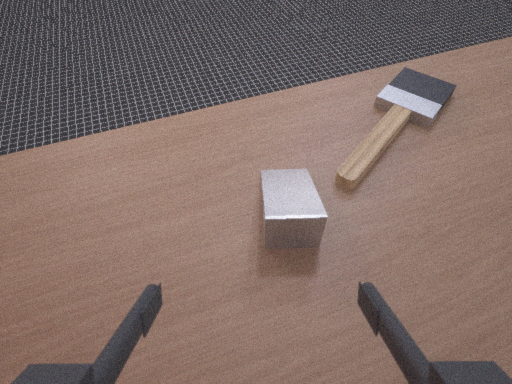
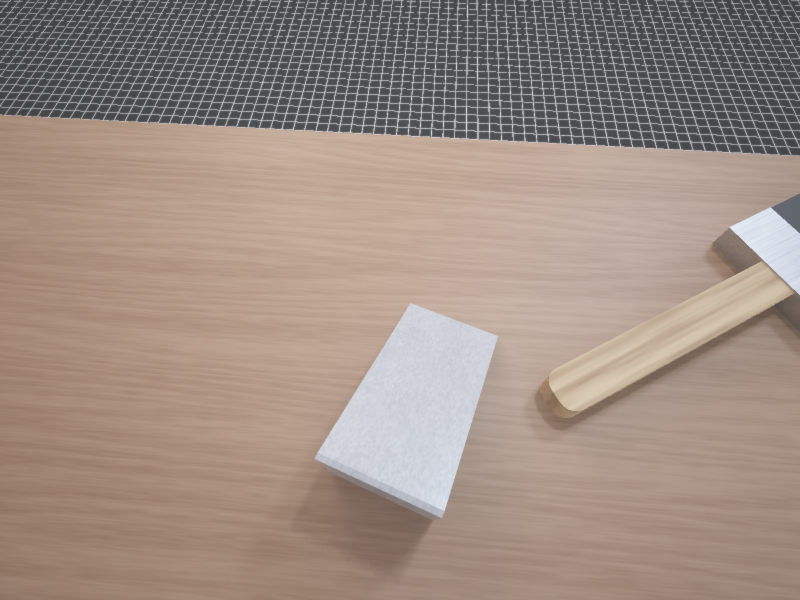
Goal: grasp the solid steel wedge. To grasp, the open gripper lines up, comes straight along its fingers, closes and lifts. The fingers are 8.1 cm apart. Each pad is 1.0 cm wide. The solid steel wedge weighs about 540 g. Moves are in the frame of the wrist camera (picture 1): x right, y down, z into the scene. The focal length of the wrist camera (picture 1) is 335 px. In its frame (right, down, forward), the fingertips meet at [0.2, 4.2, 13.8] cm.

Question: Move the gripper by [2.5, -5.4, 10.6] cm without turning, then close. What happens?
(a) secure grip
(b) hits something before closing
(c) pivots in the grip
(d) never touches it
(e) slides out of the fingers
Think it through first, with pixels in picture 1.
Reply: Open fingertips: [236, 175] and [347, 174]
Their height above the table: 3.9 cm
Way in: clear.
Between the pads: nothing. They close 1.0 cm to the side of it.
Answer: d

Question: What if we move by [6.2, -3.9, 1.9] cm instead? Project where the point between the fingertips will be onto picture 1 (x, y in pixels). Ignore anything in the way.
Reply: [390, 198]

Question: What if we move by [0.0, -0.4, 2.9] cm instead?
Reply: [259, 267]

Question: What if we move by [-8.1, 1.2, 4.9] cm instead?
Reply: [114, 288]

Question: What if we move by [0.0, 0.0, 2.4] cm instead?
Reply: [260, 278]
